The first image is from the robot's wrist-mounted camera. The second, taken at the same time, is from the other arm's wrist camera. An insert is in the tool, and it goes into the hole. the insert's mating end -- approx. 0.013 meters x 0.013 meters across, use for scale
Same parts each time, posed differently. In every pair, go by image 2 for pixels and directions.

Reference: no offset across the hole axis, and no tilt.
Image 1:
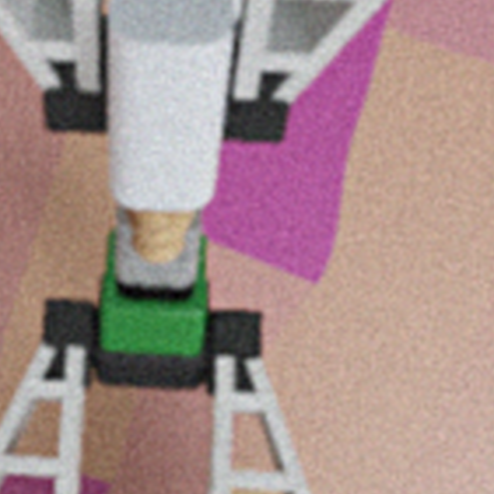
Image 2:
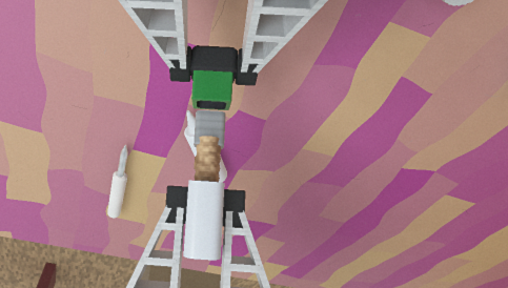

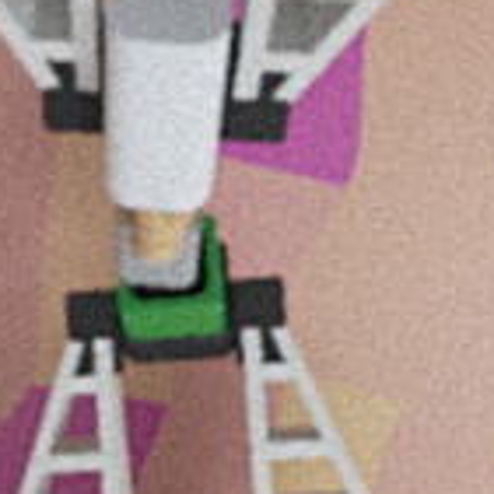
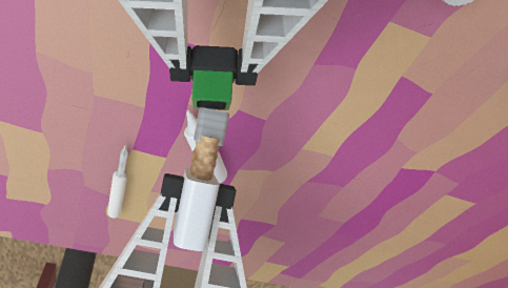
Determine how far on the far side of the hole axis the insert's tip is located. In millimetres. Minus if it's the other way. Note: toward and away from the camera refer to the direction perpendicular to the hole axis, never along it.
0.6
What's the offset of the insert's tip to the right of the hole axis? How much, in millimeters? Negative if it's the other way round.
1.5
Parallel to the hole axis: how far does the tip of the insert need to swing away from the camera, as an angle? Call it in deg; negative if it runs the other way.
13
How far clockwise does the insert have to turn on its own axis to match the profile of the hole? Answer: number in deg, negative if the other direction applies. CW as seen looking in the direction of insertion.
-7
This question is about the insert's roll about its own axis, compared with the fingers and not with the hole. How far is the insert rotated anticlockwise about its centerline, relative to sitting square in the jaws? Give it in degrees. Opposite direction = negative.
-2
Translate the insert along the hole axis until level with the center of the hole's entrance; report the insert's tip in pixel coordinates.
(214, 105)

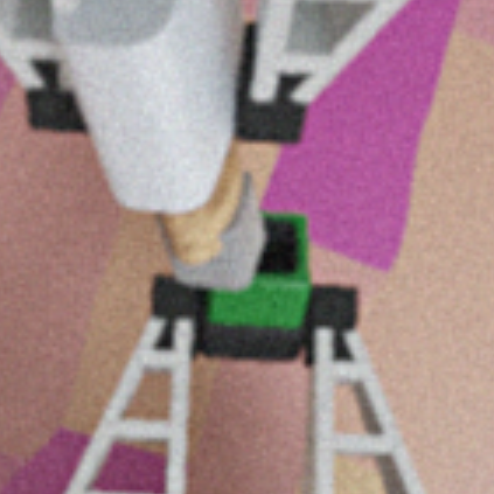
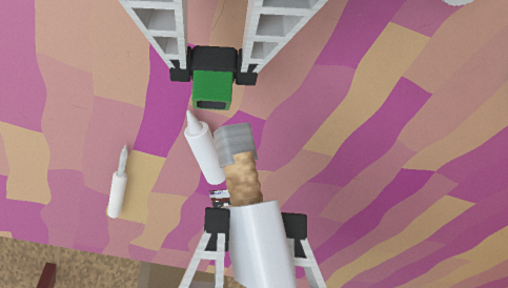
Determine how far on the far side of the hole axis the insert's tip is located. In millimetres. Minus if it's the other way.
-12.8
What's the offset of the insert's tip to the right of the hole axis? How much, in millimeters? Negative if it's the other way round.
8.9
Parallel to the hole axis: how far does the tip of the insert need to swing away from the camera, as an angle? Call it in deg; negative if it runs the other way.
0
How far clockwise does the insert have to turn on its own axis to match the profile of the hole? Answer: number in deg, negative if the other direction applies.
-15
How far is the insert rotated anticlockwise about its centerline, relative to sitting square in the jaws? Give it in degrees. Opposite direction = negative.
-15
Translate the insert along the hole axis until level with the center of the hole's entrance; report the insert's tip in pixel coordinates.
(232, 98)
